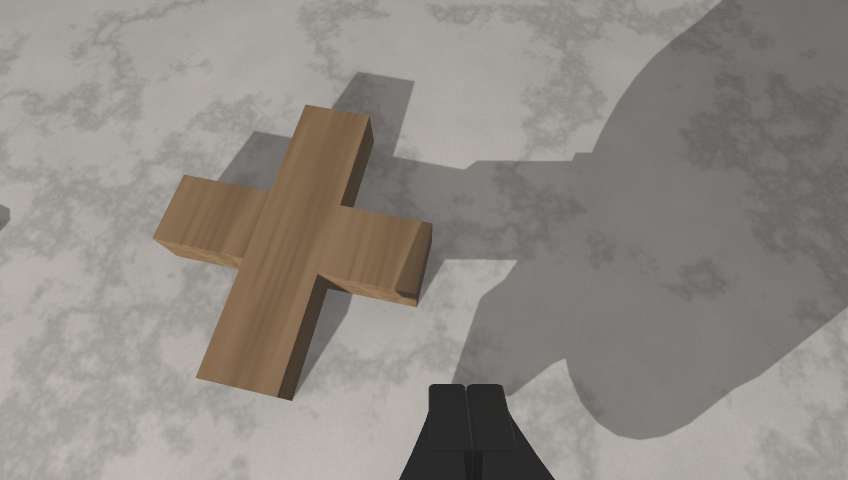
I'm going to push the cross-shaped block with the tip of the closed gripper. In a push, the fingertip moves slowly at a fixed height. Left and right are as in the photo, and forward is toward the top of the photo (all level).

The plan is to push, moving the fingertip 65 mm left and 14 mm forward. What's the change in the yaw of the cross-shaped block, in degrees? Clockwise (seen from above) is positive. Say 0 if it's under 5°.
29

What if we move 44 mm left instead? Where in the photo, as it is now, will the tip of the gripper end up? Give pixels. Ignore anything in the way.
(297, 406)

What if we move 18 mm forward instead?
(462, 336)
